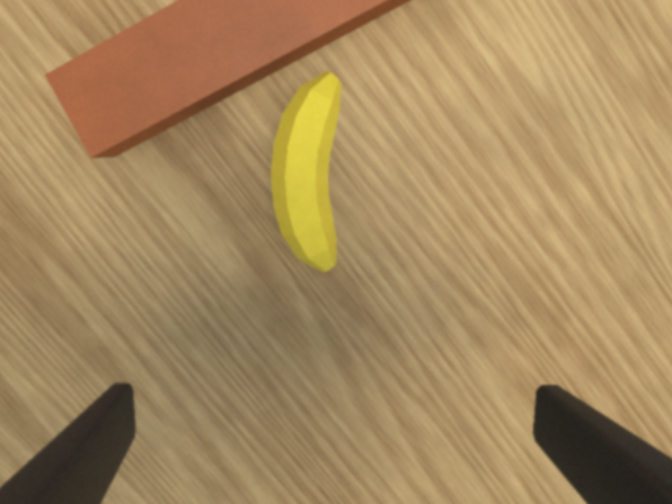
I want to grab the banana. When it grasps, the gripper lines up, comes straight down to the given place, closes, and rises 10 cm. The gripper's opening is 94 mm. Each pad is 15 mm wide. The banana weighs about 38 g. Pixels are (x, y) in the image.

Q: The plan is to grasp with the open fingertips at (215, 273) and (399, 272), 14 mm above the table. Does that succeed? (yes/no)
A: no
